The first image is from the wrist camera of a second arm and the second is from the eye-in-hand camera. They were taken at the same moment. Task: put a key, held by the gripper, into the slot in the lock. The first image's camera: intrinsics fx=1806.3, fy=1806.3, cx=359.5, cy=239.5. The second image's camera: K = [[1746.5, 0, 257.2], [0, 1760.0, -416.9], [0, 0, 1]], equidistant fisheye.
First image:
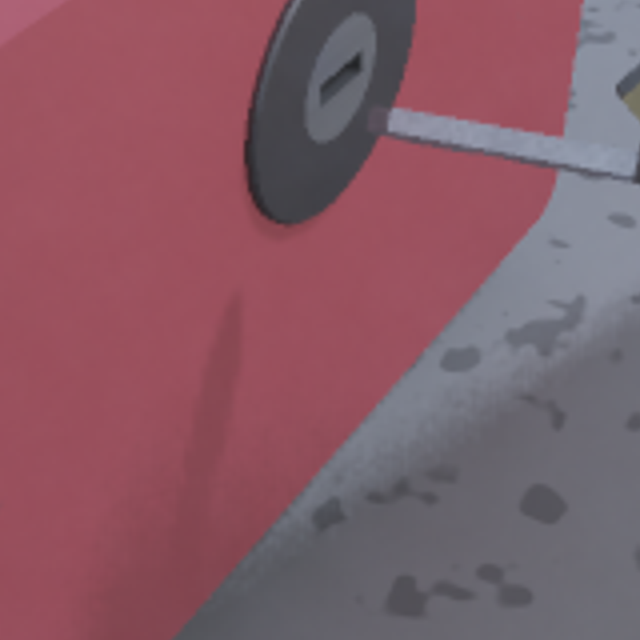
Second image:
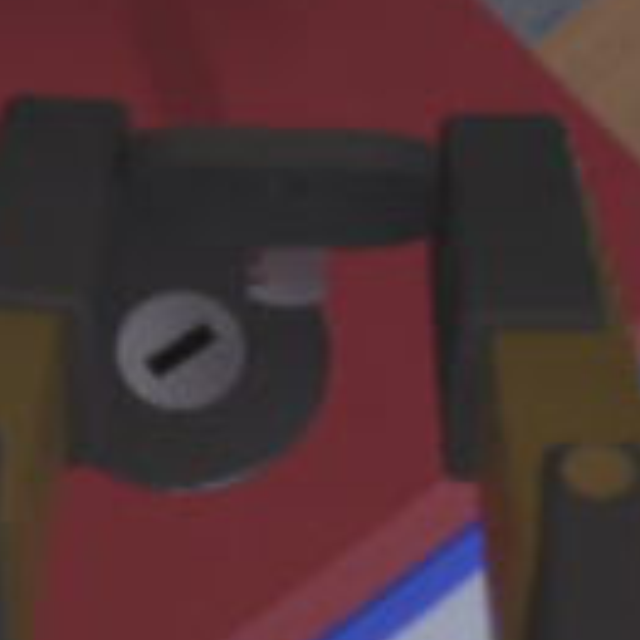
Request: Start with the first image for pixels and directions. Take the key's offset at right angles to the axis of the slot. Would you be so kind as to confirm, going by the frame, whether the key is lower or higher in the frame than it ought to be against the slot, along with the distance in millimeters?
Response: Lower, 2.7 mm
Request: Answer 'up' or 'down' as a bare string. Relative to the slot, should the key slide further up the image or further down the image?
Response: up
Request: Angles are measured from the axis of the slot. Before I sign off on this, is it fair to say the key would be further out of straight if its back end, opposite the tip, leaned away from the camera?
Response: Yes
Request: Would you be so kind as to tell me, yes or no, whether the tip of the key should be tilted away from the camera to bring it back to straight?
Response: Yes
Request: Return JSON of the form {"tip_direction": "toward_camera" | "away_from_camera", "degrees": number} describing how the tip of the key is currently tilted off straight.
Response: {"tip_direction": "toward_camera", "degrees": 2}
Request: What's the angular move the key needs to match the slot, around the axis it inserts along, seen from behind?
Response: 40 degrees counterclockwise
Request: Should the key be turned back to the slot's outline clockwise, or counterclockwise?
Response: counterclockwise
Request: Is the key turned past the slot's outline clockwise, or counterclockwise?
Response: clockwise
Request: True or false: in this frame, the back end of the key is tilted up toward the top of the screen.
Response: True
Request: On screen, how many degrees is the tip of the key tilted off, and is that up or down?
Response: 9°, down
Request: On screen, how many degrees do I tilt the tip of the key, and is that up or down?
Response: 9°, up
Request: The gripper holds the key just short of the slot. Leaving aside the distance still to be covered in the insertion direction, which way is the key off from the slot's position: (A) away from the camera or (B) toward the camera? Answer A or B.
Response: B
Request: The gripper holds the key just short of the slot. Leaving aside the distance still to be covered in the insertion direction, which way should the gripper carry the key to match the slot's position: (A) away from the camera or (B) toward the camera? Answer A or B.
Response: A
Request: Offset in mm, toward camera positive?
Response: 11.2 mm
